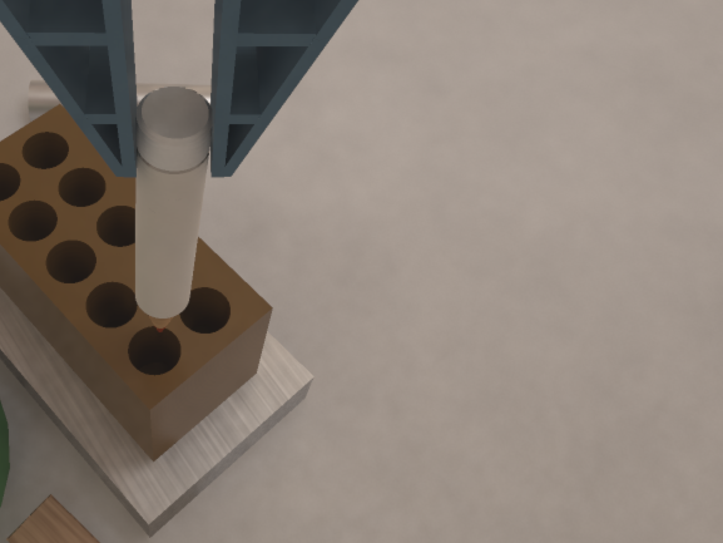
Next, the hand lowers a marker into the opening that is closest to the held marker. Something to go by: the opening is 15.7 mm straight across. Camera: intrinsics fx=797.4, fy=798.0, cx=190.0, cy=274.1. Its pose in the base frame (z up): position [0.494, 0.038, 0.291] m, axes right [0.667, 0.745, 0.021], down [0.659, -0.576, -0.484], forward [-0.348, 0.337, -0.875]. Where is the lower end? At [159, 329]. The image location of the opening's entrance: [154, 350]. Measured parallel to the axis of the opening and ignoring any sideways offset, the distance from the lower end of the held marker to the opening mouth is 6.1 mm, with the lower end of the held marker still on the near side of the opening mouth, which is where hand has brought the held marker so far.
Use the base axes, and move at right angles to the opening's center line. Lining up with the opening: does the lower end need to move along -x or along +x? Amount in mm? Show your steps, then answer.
Move right ≈ -1.8 mm, along [0.63, 0.78, 0.00]
Move to the far side ≈ -3.6 mm, along [-0.78, 0.63, 0.00]
x: -1.8 × 0.63 + -3.6 × -0.78 = 1.7 mm
Final answer: 1.7 mm +x

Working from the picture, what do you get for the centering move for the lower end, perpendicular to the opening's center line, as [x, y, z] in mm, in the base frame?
[1.7, -3.7, 0.0]

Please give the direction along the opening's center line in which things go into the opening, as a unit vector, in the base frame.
[0.00, 0.00, -1.00]

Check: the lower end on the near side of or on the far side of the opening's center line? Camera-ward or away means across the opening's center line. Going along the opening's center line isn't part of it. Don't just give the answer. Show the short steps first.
Lower end at [159, 329], opening at [154, 350]
Gap along the axis ≈ 6.1 mm
Pushed straight in, it lands at [160, 338]
Its miss has a component of 11.4 px to the far side
Scale that way ≈ 3.11 px/mm
Offset = 11.4 / 3.11 = 3.7 mm
Final answer: Far side

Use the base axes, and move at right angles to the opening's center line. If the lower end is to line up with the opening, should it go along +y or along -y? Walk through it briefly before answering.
Move right ≈ -1.8 mm, along [0.63, 0.78, 0.00]
Move to the far side ≈ -3.6 mm, along [-0.78, 0.63, 0.00]
y: -1.8 × 0.78 + -3.6 × 0.63 = -3.7 mm
Final answer: -y

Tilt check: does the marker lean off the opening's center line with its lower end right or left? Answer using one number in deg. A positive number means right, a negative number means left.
-2

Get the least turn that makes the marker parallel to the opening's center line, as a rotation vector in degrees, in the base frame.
[2, -1, 0]

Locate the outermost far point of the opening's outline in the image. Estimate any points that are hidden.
[153, 326]

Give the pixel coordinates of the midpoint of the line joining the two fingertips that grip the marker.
[173, 149]

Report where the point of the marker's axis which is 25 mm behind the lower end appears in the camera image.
[162, 289]

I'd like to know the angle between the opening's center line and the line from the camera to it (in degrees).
24

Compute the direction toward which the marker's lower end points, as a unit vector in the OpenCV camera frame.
[-0.06, 0.49, 0.87]

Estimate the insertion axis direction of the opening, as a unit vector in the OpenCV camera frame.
[-0.02, 0.48, 0.87]

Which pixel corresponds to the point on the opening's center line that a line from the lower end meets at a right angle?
[154, 341]

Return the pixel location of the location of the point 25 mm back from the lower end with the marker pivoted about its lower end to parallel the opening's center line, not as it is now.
[158, 289]
